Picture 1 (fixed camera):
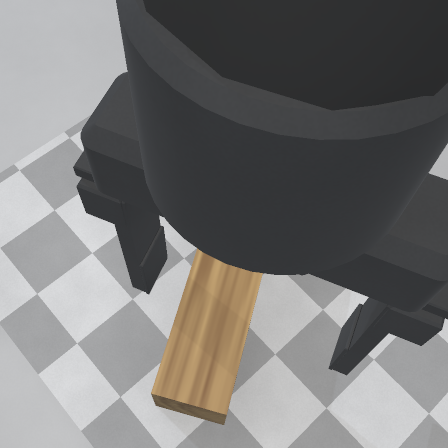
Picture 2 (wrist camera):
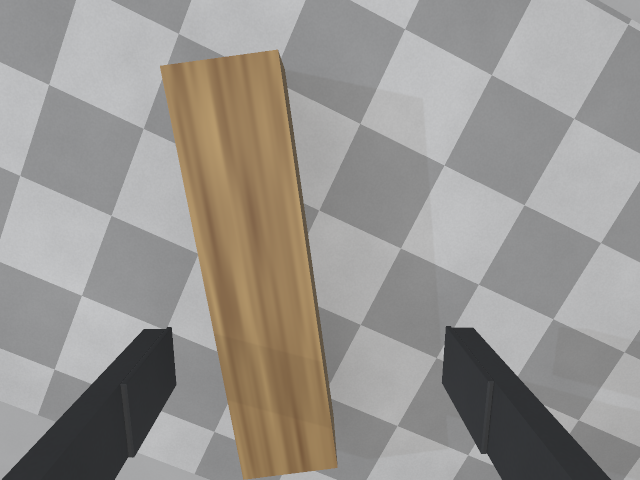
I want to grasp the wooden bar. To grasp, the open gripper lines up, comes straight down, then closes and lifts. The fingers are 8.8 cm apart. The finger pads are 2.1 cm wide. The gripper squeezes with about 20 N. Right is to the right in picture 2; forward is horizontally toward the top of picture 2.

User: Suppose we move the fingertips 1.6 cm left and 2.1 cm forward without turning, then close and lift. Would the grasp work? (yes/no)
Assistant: no

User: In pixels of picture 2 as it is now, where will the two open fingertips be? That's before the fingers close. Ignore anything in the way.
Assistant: [117, 295] and [396, 294]

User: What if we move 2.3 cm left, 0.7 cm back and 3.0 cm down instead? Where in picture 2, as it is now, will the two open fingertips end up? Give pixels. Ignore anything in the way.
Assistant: [142, 336] and [362, 335]

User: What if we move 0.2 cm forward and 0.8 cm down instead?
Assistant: [182, 338] and [436, 336]

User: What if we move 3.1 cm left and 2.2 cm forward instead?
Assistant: [69, 293] and [350, 292]
